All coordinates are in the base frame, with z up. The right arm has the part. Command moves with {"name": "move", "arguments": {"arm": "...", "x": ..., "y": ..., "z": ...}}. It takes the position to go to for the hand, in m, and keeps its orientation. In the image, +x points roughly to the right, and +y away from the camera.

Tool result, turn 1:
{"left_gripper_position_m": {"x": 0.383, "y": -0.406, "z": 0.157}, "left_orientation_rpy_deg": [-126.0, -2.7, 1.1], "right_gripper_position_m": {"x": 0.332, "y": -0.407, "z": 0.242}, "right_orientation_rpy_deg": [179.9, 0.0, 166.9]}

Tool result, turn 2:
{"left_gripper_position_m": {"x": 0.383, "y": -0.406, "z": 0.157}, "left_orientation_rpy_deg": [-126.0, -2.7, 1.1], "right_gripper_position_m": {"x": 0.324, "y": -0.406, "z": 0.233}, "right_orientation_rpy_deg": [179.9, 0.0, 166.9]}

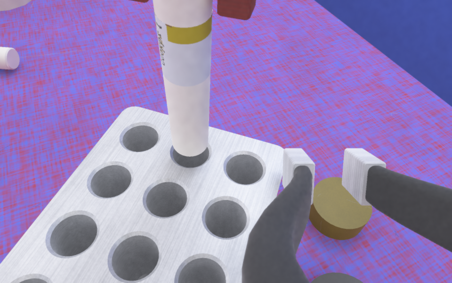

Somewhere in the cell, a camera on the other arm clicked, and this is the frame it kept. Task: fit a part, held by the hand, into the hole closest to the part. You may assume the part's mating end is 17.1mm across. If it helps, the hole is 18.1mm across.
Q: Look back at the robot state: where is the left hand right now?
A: {"x": 0.383, "y": -0.406, "z": 0.157}
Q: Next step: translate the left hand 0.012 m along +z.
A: {"name": "move", "arguments": {"arm": "left", "x": 0.383, "y": -0.406, "z": 0.169}}
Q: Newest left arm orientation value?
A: [-126.0, -2.7, 1.1]
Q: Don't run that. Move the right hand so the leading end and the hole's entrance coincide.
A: {"name": "move", "arguments": {"arm": "right", "x": 0.324, "y": -0.406, "z": 0.226}}
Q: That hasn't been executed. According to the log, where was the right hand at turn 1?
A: {"x": 0.332, "y": -0.407, "z": 0.242}
